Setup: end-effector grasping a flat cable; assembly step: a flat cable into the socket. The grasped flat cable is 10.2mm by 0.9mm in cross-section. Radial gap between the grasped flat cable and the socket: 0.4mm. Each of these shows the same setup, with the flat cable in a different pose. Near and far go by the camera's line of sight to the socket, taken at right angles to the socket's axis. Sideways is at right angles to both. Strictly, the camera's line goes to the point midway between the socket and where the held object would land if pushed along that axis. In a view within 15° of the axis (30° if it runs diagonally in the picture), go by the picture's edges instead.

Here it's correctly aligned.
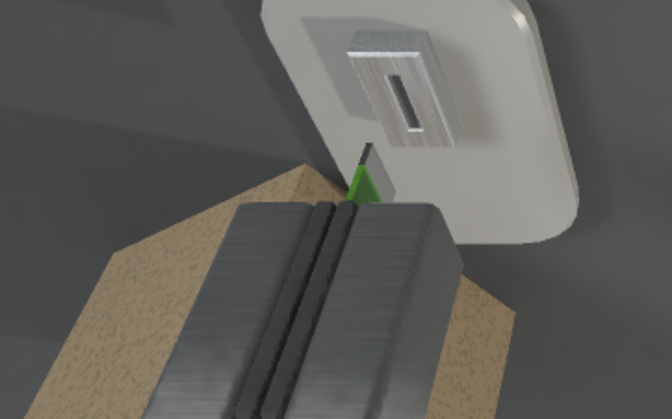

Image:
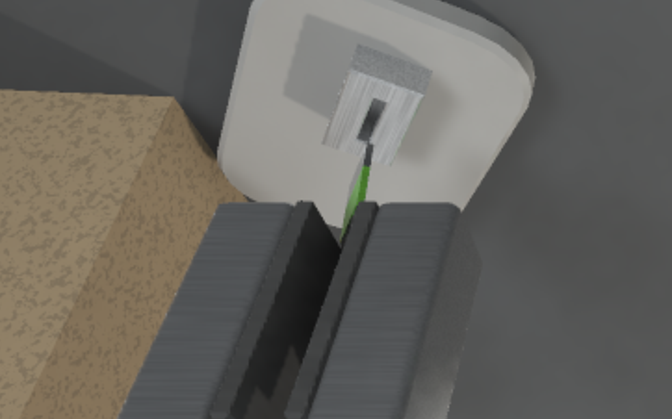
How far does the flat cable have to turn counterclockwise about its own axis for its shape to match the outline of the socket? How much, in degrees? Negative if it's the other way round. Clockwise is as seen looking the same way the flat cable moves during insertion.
-0.2
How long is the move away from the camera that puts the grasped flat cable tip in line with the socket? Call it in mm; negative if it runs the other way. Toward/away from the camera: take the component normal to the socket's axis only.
1.4
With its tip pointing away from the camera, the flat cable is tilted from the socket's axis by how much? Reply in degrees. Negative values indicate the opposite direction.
5.7
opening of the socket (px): (370, 122)
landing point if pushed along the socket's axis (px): (376, 118)

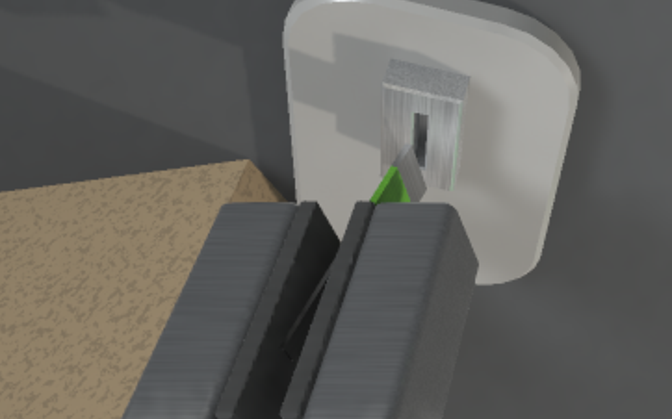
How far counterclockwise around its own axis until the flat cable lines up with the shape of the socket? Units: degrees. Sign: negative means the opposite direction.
-12.3
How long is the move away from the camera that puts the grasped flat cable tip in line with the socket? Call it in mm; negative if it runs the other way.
-2.5
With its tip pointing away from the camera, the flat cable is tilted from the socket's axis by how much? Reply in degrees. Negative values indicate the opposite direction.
-9.4
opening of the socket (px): (419, 142)
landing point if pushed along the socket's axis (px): (420, 154)
